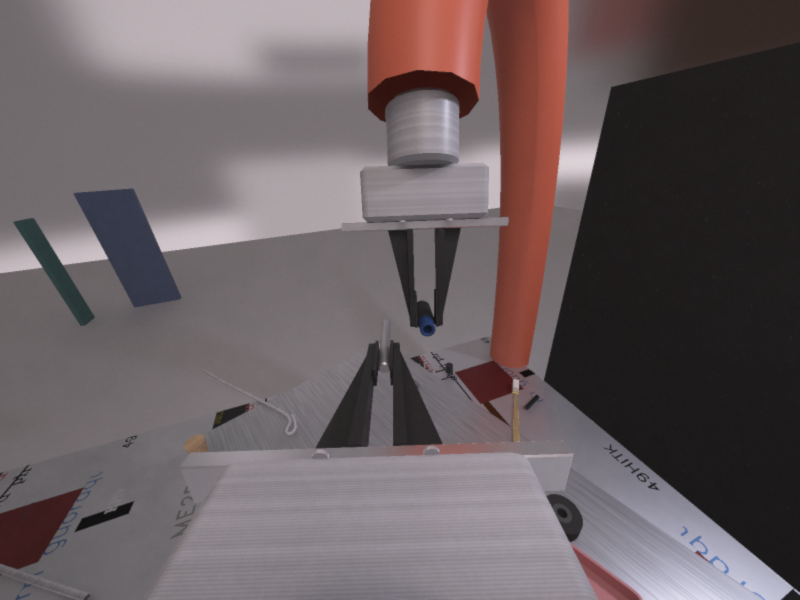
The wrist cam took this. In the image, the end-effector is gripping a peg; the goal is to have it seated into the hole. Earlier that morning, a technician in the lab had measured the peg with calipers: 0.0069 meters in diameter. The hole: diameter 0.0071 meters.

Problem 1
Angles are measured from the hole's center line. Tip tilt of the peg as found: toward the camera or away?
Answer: As found, the tip is tilted 3° away from the camera.
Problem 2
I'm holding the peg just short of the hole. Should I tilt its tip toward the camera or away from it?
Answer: Toward the camera.
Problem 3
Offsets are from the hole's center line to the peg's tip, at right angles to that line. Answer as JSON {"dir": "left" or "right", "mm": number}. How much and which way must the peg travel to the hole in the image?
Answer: {"dir": "right", "mm": 29.7}
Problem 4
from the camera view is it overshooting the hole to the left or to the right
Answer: to the left
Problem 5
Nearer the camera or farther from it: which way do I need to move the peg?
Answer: Farther from it.
